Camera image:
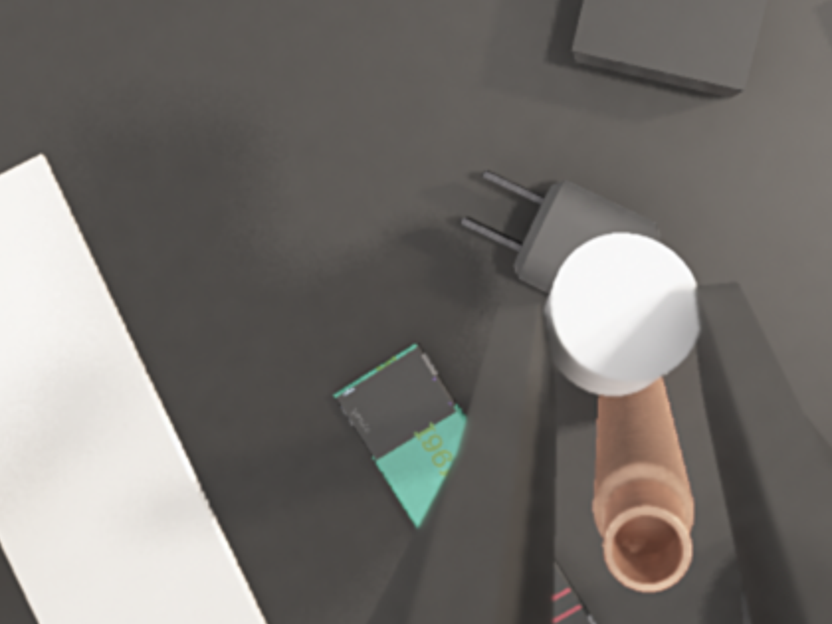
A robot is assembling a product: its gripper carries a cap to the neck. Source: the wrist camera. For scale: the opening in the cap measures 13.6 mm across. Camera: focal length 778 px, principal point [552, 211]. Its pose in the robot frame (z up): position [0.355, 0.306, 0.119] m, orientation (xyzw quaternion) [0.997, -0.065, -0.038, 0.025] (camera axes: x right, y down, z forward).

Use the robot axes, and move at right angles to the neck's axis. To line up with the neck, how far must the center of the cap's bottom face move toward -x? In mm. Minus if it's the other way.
-1.0

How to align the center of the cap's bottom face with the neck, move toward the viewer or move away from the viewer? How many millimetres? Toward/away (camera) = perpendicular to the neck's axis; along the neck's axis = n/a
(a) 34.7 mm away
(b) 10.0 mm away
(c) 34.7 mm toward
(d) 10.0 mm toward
a

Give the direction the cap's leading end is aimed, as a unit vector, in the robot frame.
[-0.24, -0.39, -0.89]

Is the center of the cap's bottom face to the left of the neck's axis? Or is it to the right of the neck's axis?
left

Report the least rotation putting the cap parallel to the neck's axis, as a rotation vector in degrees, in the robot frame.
[23, -14, 0]

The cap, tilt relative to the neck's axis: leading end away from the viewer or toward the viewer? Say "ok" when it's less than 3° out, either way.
away

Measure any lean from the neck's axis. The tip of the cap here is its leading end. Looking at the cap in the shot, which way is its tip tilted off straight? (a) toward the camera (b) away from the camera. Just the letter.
b

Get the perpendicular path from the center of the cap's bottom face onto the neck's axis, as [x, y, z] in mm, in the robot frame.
[1.0, -34.8, 0.0]

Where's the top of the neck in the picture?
[647, 549]

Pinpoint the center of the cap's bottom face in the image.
[610, 327]

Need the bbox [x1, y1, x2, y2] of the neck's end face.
[603, 507, 691, 592]

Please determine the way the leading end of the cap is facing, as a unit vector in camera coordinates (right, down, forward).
[-0.12, 0.36, 0.92]

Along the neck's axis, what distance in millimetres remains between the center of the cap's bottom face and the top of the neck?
6.8 mm

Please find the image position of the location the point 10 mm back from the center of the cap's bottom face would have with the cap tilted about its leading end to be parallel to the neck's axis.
[610, 343]

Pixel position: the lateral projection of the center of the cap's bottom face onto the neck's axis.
[649, 574]

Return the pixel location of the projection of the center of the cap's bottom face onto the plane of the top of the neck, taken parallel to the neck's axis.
[610, 317]

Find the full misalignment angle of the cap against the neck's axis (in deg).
27
